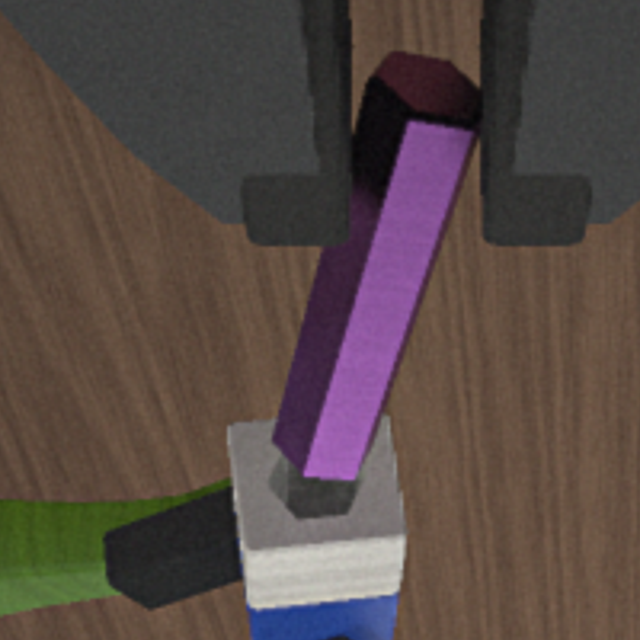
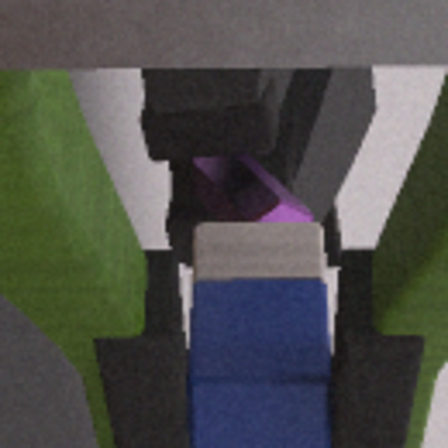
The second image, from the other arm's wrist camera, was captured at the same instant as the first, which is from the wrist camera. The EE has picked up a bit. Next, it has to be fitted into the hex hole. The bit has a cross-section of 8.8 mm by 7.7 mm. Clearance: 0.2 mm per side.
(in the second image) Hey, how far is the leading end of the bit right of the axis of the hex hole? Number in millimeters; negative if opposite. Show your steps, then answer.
Tip at (282, 236), hex hole at (259, 281)
Gap along the axis ≈ 9.5 mm
Pushed straight in, it lands at (283, 280)
Its miss has a component of 24.8 px right
Scale that way ≈ 8.95 px/mm
Offset = 24.8 / 8.95 = 2.8 mm
=> +2.8
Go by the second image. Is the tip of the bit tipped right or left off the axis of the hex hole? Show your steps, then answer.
Tip at (282, 236)
30 mm back along its center line: (225, 178)
If it were straight, that would be at (279, 117)
The difference has a component of 54.9 px left
At about 7.62 px/mm, that's 54.9 / 7.62 = 7.2 mm
Its tail end leans asin(7.2 / 30) = 14° that way, so its tip points right
=> Right
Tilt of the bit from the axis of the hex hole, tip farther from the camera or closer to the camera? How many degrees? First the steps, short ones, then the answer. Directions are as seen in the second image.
Tip at (282, 236)
30 mm back along its center line: (225, 178)
If it were straight, that would be at (279, 117)
The difference has a component of 52.4 px farther from the camera
At about 7.0 px/mm, that's 52.4 / 7.0 = 7.5 mm
Its tail end leans asin(7.5 / 30) = 14° that way, so its tip points closer to the camera
=> Closer, 14°
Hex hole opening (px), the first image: (316, 478)
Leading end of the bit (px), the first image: (320, 449)
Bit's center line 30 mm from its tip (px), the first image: (420, 123)
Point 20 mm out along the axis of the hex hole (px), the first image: (317, 347)
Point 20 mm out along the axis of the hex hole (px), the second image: (258, 192)
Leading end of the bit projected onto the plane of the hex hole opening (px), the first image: (319, 505)
